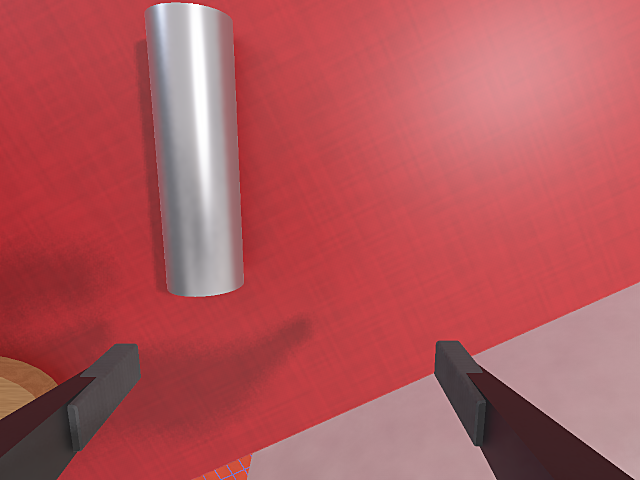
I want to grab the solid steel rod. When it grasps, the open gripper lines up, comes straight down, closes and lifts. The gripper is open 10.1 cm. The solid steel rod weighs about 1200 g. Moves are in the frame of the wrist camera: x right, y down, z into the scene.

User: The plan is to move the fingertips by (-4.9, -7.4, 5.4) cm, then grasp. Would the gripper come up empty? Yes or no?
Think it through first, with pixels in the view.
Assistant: Open fingertips: (87, 172) and (299, 171)
Their height above the table: 2.9 cm
Way in: clear.
The fingers overlap it by 1.0 cm from their tips.
They meet a corner or a slope.
That's too steep for friction to hold.
Answer: Yes

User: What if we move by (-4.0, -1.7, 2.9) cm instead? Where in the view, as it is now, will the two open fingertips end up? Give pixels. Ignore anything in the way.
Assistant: (74, 298) and (317, 296)

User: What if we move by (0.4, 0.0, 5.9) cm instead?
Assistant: (201, 324) and (407, 322)

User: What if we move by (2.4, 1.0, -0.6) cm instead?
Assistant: (205, 398) and (512, 395)

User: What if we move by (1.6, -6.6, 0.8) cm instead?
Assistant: (194, 172) and (472, 171)
